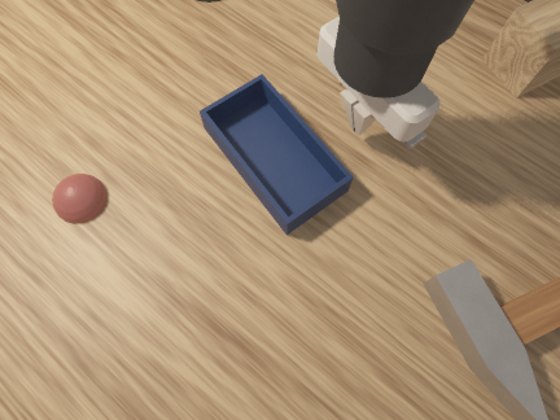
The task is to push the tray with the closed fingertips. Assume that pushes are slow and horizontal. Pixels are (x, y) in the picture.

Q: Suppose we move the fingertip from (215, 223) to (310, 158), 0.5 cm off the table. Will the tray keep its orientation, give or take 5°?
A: No.
